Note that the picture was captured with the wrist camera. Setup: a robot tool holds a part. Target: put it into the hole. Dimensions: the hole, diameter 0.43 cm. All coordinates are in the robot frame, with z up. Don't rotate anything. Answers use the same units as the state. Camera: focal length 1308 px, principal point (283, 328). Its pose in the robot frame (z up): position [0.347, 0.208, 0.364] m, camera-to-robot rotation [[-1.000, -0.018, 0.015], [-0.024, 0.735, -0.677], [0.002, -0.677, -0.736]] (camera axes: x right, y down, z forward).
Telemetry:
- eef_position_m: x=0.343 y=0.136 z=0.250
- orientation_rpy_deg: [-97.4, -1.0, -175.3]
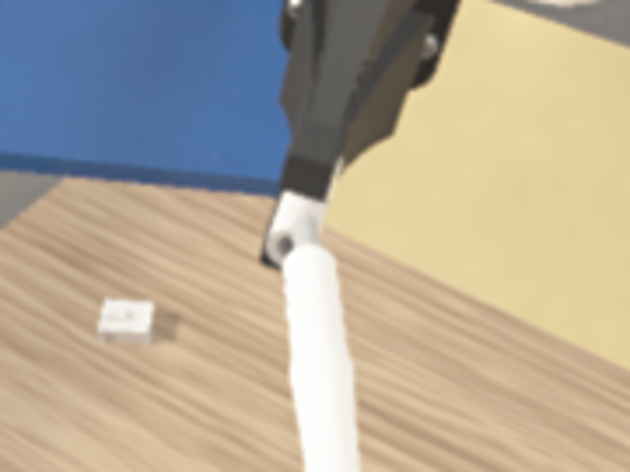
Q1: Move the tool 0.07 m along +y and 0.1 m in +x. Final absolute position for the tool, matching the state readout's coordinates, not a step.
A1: x=0.443 y=0.206 z=0.250
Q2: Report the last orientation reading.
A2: [-97.4, -1.0, -175.3]
